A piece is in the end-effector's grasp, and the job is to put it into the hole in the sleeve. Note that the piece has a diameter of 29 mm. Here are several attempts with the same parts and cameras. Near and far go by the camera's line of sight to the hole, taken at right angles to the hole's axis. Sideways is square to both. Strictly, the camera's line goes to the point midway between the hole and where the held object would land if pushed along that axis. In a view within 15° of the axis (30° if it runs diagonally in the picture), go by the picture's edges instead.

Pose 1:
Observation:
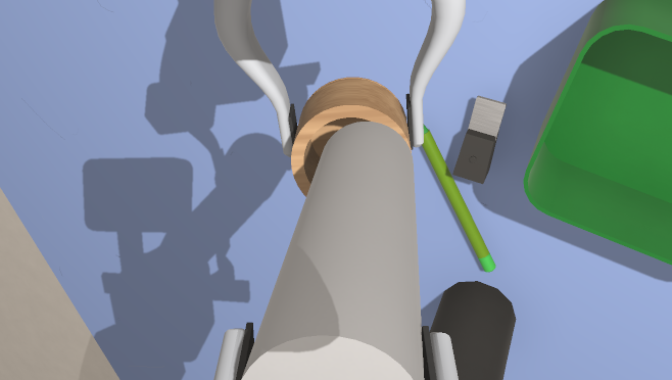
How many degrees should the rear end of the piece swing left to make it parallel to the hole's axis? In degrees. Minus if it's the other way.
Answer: -3
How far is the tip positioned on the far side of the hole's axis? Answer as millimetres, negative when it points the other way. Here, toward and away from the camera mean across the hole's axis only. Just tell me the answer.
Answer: 0.0
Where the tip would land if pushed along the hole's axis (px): [366, 163]
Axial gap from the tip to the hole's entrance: 2.7 mm

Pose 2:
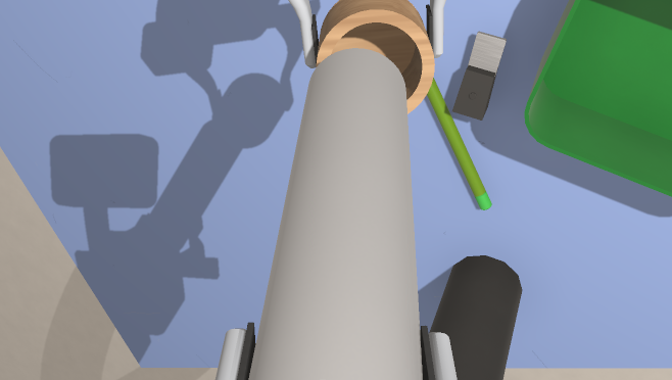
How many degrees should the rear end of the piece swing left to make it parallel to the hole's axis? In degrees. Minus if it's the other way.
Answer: -3
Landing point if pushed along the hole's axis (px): [356, 69]
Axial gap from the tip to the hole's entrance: 22.6 mm

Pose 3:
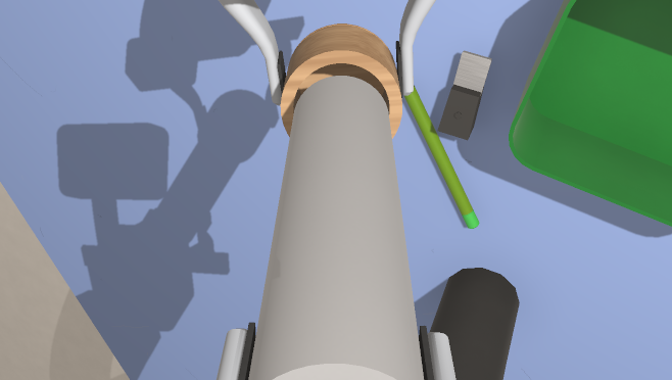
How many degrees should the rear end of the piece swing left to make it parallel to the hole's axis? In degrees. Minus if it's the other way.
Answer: 0
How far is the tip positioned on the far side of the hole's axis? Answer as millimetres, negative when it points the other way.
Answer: 0.0
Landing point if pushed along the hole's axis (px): [341, 110]
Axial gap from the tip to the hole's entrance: 9.0 mm

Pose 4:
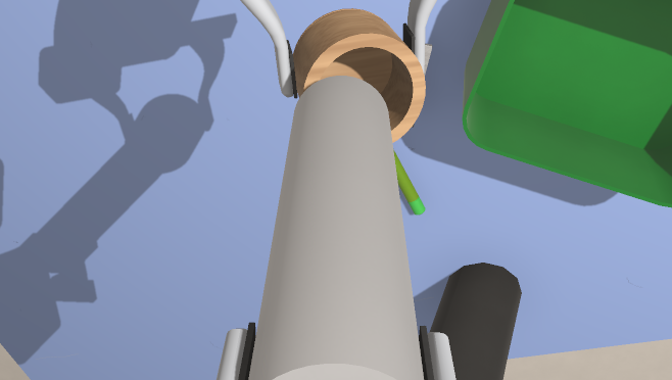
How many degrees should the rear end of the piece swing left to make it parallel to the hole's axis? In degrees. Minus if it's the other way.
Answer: -10
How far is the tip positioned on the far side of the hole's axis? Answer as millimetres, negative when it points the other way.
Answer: +1.7
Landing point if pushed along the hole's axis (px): [338, 115]
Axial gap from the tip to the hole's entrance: 4.5 mm

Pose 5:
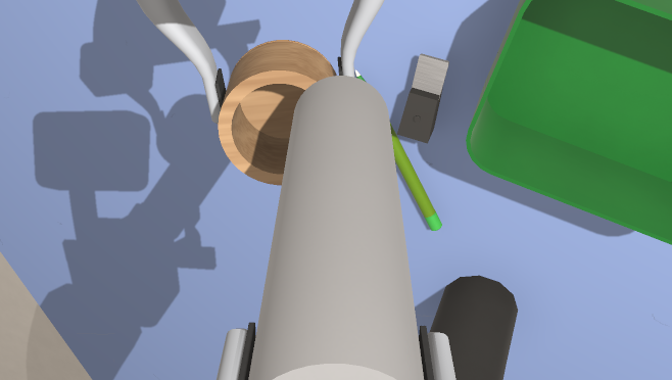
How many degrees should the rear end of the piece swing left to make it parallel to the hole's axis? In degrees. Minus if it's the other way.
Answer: -2
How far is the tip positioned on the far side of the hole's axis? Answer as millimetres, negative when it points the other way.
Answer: -3.6
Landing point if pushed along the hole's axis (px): [341, 120]
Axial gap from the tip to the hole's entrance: 0.8 mm

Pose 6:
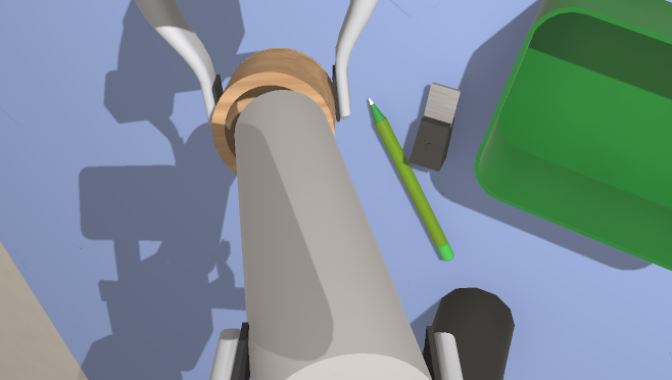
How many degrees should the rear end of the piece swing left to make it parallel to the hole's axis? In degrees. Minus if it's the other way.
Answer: +10
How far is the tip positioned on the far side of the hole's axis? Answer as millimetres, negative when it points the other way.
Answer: -1.8
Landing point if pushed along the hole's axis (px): [284, 129]
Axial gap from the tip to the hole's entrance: 5.2 mm

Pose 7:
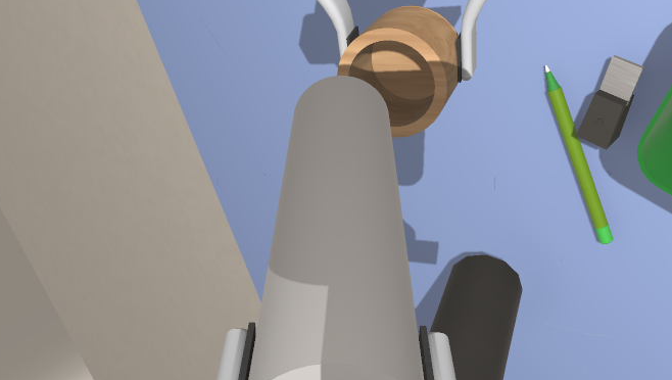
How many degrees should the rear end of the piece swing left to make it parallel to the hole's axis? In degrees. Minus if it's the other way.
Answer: +19
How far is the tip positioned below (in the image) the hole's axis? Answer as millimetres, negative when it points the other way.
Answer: +1.2
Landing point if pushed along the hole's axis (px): [372, 85]
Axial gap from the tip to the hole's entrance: 31.4 mm

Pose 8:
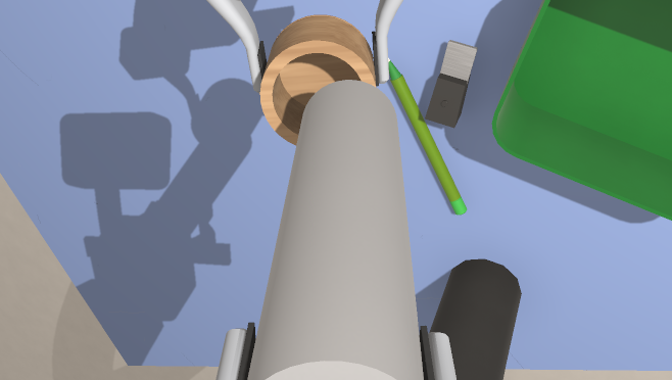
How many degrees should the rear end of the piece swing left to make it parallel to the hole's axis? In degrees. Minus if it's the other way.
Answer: -1
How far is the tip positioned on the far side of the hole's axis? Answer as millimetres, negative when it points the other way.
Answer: +0.3
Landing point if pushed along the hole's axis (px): [349, 100]
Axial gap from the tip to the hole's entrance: 20.2 mm
